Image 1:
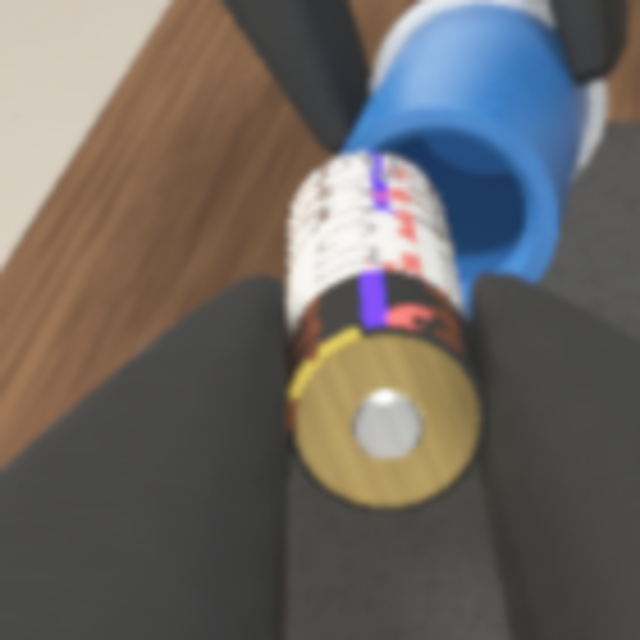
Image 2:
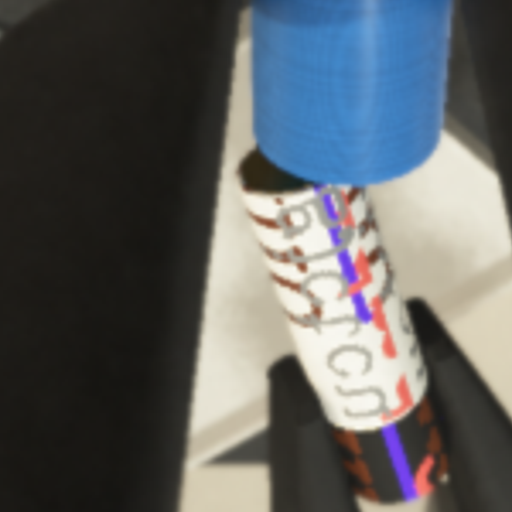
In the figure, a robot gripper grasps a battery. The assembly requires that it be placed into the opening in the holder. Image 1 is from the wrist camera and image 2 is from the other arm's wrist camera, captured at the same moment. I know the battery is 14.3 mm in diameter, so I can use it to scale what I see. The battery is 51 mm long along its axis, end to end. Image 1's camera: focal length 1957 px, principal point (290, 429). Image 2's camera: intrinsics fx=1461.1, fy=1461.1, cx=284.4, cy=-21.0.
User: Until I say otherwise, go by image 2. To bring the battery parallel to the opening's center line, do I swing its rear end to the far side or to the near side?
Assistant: far side
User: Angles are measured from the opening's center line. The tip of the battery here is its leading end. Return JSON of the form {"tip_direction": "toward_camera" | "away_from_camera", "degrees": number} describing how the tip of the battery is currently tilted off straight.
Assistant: {"tip_direction": "away_from_camera", "degrees": 5}
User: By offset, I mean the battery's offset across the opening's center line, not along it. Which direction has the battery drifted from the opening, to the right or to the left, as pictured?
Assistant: It has drifted to the left.
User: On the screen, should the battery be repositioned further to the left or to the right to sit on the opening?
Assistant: It should be repositioned further to the right.
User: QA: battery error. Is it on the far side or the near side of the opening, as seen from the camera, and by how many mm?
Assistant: Near side, 2 mm
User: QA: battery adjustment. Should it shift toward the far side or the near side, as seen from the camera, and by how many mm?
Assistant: Far side, 2 mm
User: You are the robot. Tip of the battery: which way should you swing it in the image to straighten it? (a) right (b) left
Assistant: a
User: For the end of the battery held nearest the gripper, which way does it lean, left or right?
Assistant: right
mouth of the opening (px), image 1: (441, 216)
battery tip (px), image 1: (366, 227)
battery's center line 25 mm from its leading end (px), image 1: (375, 310)
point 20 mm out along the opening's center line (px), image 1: (401, 316)
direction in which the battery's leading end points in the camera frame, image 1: [0.01, -0.37, 0.93]
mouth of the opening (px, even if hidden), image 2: (347, 123)
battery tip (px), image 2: (293, 157)
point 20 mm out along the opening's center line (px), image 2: (342, 251)
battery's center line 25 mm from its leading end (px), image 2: (348, 319)
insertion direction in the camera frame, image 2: [0.00, -0.84, -0.54]
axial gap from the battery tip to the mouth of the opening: 3 mm
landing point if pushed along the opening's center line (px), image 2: (293, 135)
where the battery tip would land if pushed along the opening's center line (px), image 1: (373, 211)
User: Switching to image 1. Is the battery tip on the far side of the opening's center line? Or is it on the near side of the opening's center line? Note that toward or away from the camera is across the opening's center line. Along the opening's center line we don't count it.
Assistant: far side
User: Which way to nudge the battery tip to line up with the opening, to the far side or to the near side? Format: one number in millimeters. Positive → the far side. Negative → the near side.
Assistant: -2
